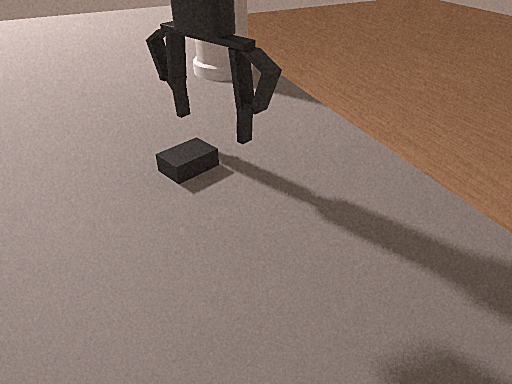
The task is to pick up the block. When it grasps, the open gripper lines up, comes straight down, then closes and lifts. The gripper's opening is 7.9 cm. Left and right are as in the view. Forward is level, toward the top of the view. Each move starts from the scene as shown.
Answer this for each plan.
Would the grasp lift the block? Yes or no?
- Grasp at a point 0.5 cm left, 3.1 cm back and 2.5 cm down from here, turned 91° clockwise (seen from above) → Yes
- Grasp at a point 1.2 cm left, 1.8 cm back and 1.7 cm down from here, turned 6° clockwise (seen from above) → Yes
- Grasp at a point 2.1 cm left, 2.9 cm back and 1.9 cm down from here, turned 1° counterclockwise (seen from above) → Yes
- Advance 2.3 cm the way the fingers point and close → No
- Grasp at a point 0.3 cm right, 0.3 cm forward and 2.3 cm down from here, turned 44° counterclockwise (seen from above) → No
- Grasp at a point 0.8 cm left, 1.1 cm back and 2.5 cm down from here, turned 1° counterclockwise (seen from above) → Yes
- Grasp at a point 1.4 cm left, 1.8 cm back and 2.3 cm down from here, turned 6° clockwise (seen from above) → Yes
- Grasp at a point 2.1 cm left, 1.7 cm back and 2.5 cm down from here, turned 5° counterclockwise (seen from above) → Yes
